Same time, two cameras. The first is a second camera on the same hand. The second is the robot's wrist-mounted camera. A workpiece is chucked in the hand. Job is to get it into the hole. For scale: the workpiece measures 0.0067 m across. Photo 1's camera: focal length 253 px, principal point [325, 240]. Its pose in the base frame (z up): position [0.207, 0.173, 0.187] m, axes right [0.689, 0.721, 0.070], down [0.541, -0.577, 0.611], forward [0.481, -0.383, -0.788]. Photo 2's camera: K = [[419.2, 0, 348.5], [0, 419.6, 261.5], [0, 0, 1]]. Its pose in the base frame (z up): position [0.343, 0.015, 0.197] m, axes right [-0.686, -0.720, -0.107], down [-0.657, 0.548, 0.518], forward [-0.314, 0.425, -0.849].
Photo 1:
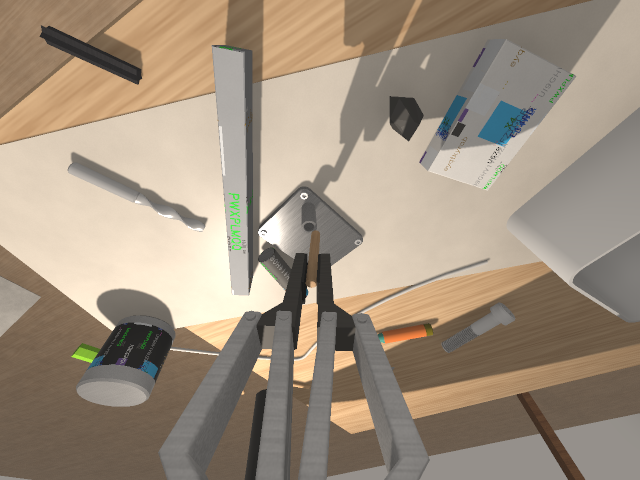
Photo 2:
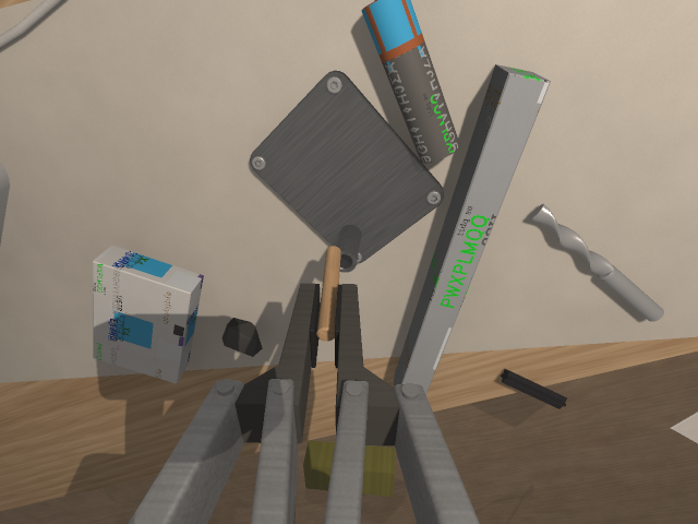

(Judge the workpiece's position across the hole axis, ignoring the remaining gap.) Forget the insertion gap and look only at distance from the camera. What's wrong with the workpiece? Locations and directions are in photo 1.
Too far from the camera.
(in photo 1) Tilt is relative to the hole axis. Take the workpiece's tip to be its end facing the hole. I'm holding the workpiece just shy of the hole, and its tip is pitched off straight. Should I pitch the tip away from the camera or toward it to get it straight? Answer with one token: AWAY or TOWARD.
TOWARD
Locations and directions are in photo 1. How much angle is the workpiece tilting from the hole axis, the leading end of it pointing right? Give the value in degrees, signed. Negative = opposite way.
5
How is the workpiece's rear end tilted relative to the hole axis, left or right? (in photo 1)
Left
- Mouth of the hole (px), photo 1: [309, 227]
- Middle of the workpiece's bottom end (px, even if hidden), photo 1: [315, 233]
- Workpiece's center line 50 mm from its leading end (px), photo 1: [311, 279]
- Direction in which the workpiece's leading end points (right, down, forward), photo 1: [0.02, -0.57, 0.82]
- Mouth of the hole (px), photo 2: [344, 262]
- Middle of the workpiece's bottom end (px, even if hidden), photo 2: [333, 251]
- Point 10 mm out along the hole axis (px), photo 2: [341, 273]
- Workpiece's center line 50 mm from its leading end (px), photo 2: [326, 328]
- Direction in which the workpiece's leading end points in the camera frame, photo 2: [0.02, -0.57, 0.82]
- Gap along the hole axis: 0.4 mm
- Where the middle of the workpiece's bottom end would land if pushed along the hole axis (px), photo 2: [333, 250]
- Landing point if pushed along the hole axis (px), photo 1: [315, 233]
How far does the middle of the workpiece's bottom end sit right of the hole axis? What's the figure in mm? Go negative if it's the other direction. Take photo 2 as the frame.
-5.9
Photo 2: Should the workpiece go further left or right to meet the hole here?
right
